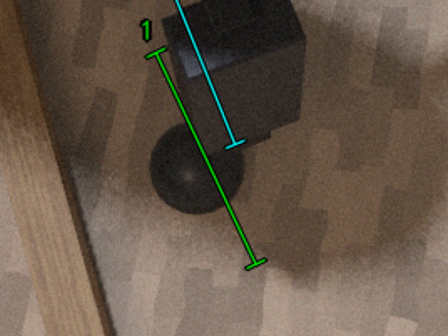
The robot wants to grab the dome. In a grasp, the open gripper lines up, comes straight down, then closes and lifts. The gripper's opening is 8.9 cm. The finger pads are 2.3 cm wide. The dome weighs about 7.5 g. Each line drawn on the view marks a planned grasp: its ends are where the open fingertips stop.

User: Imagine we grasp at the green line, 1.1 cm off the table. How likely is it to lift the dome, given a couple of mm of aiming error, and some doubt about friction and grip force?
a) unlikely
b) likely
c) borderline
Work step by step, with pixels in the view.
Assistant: Open fingertips: (156, 52) and (255, 264)
Way in: clear.
The fingers overlap it by 0.7 cm from their tips.
They meet a corner or a slope.
That's too steep for friction to hold.
Answer: a
